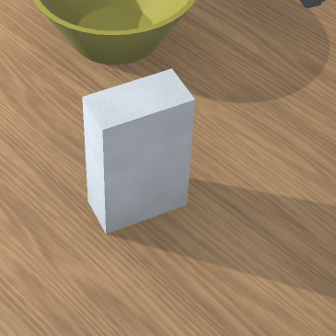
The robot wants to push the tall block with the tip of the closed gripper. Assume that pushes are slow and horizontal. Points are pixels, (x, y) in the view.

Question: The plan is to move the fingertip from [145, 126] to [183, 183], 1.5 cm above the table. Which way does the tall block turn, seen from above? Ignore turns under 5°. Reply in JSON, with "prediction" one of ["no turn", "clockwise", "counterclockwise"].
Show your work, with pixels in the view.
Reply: In the view, it goes mostly down.
The center of mass is at [137, 154]. Projected to the push's height, it's at [137, 183].
The push's line passes right of the center of mass.
Pushing down, right of the center of mass, turns it clockwise.
Answer: {"prediction": "clockwise"}
